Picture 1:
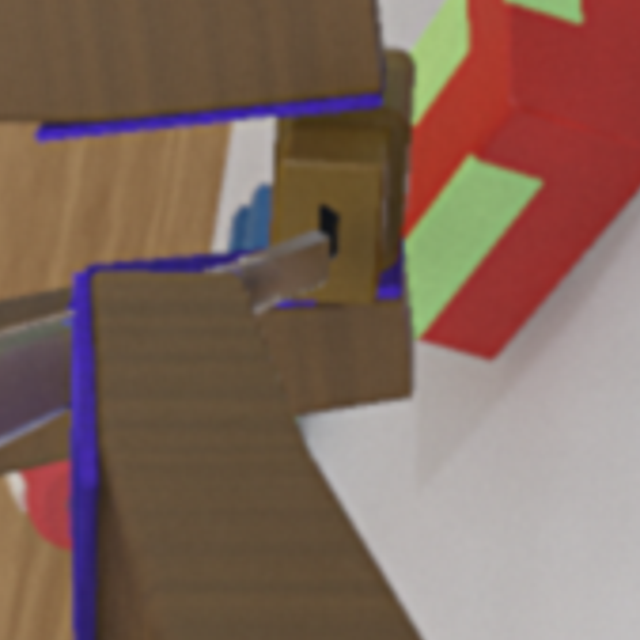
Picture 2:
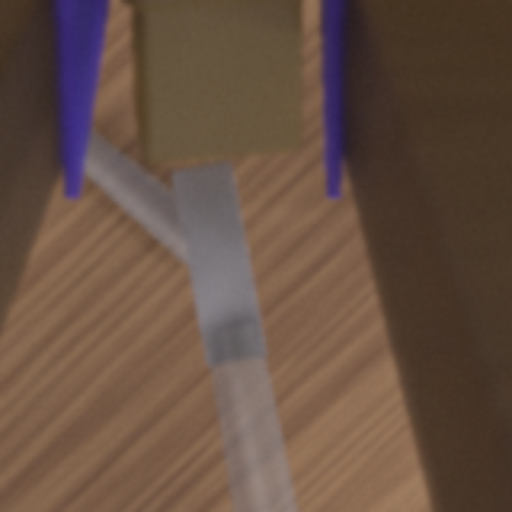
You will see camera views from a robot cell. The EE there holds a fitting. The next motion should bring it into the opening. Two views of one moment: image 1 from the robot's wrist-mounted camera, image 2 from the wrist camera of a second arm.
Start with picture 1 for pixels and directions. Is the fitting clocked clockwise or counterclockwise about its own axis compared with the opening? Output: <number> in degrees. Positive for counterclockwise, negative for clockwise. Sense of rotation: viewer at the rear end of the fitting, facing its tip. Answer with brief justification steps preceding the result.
Across its tip, its midline runs from (322, 231) to (323, 286)
Matched to the opening, that would run from (325, 231) to (320, 285)
So it's rolled about 6° counterclockwise
So: 6

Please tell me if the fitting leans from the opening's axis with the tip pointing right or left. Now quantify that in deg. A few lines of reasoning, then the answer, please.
Tip at (323, 258)
50 mm back along its center line: (43, 369)
If it were straight, that would be at (272, 495)
The difference has a component of 251.5 px left
At about 15.77 px/mm, that's 251.5 / 15.77 = 15.9 mm
Its rear end leans asin(15.9 / 50) = 19° that way, so its tip points right
So: Right, 19 degrees

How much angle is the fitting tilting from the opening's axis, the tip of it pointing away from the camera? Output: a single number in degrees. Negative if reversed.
5

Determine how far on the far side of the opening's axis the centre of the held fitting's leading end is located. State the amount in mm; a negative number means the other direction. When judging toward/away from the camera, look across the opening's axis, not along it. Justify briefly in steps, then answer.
Picture 1: tip at (323, 258), opening at (328, 234)
Picture 2: tip at (201, 164), opening at (216, 132)
Let g be the gap along the axis, d the offset away from picture 1's camera, and s the offset to the right in picture 1
s ≈ 0.0 mm
In picture 1 it looks 2.0 mm out along the axis: 0.29 g + 0.96 d = 2.0
In picture 2 it looks 2.5 mm out along the axis: 0.87 g + 0.13 d - 0.48 s = 2.5
Solving: g = 2.7 mm, d = 1.3 mm
So: 1.3

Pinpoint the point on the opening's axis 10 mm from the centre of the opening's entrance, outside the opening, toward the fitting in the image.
(320, 271)

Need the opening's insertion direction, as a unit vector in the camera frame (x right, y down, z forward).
[0.15, -0.31, 0.94]

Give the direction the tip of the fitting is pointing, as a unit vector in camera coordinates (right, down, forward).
[0.44, -0.16, 0.89]

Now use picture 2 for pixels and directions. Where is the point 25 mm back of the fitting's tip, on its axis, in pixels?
(258, 472)

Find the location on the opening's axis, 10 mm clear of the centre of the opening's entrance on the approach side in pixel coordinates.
(218, 243)

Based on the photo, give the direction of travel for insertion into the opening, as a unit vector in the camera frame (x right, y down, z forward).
[0.00, -0.93, -0.37]

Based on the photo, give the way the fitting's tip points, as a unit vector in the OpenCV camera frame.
[-0.17, -0.98, -0.09]

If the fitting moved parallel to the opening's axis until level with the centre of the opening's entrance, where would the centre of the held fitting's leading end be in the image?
(200, 134)

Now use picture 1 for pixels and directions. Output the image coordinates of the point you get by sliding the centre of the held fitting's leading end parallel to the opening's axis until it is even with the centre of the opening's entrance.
(325, 249)
